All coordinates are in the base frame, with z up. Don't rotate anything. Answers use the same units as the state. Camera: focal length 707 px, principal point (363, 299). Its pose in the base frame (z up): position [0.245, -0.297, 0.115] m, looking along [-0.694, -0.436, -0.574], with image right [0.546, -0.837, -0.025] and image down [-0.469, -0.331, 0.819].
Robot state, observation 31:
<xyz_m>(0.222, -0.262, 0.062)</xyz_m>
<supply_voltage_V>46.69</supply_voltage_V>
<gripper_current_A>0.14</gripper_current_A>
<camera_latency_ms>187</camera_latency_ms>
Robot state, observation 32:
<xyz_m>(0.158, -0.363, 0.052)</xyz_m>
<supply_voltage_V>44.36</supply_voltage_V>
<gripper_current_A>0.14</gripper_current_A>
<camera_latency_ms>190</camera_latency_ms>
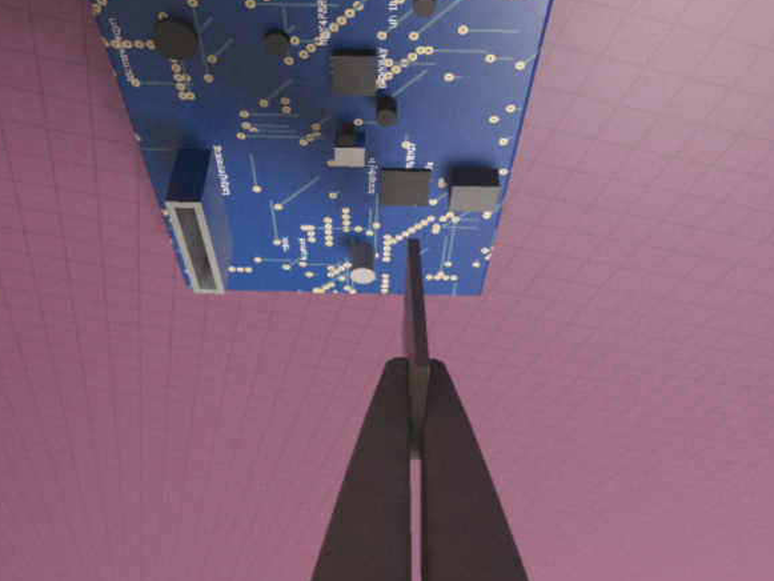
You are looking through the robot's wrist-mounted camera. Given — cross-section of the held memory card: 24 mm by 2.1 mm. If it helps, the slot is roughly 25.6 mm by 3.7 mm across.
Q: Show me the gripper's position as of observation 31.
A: (0.222, -0.262, 0.062)
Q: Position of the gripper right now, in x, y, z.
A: (0.158, -0.363, 0.052)
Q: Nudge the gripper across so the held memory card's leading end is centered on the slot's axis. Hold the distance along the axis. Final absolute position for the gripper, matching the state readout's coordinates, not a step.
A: (0.137, -0.326, 0.052)
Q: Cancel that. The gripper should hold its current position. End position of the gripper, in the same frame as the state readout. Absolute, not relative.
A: (0.158, -0.363, 0.052)
